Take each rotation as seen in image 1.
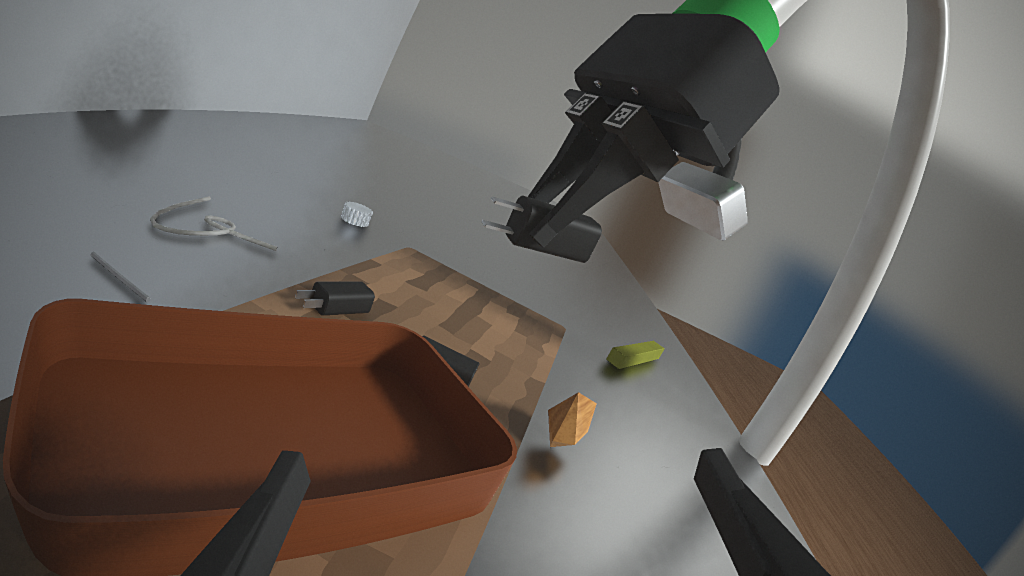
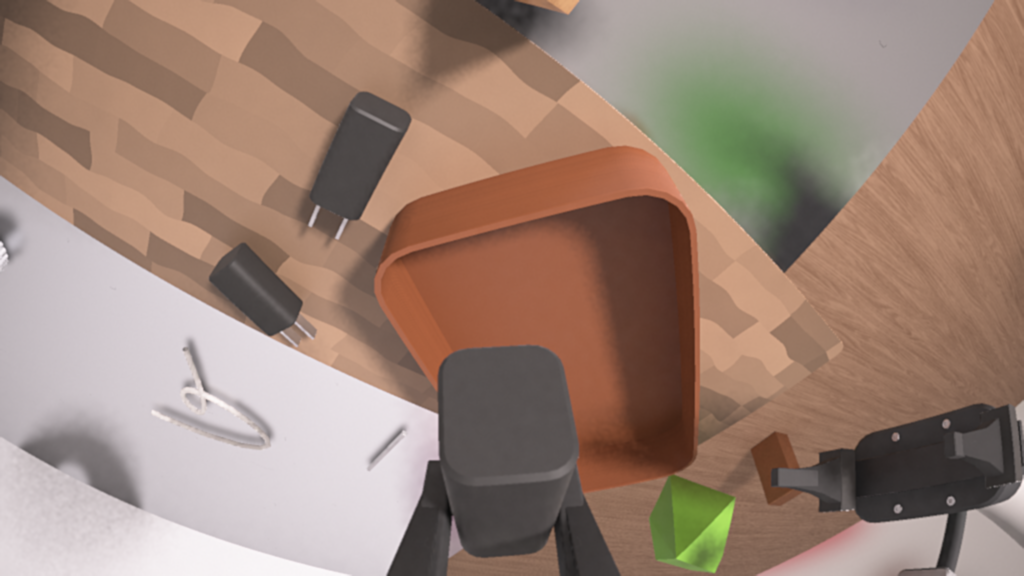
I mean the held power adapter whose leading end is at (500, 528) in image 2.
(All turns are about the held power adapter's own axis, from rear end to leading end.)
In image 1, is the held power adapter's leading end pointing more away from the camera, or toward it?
toward
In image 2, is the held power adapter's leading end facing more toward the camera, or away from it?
away
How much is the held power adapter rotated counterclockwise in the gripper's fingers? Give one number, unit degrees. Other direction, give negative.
-4
